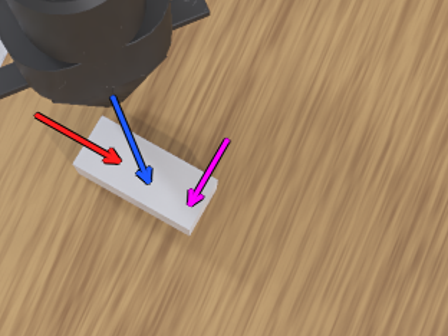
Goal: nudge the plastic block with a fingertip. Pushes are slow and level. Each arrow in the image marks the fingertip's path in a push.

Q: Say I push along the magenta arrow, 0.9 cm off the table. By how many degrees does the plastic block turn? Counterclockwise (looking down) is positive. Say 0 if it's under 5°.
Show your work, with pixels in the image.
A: The push goes from (226, 140) to (190, 203).
In the image, it goes mostly down.
The center of mass is at (146, 176).
The push's line passes right of the center of mass.
Pushing down, right of the center of mass, turns it clockwise.
Answer: -32
